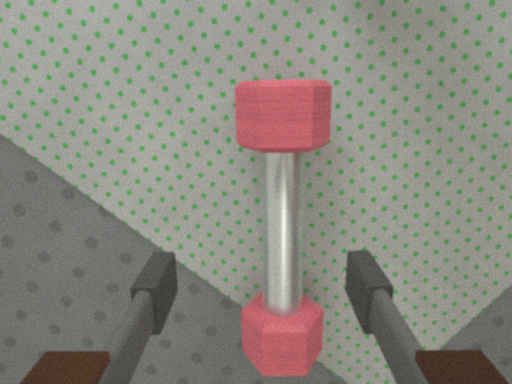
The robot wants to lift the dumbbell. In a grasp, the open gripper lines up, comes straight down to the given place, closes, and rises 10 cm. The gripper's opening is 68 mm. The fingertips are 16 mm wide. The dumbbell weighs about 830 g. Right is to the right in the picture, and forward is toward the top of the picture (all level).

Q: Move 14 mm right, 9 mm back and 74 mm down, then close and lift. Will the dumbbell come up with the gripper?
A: Yes
